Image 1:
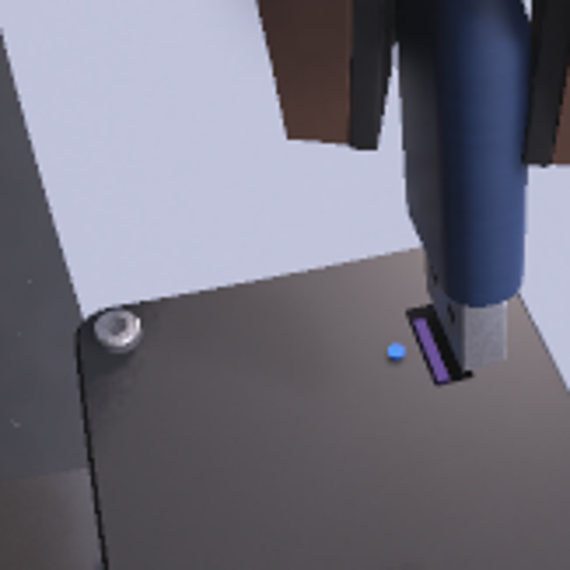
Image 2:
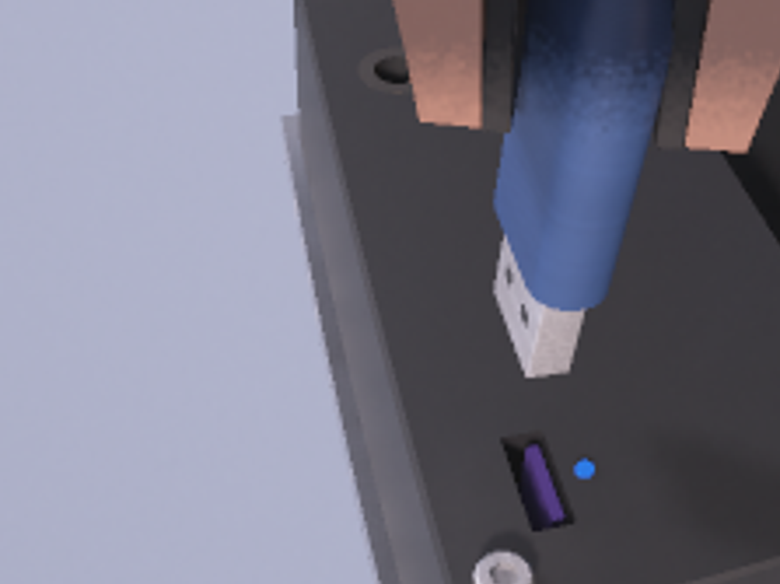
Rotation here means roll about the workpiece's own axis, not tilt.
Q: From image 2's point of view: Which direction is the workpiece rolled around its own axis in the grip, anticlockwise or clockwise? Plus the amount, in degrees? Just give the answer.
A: 23° anticlockwise
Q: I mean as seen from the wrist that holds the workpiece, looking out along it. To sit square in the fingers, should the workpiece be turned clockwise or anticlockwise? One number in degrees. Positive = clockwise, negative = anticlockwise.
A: +23
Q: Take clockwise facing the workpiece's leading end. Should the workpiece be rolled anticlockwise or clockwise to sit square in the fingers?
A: Anticlockwise
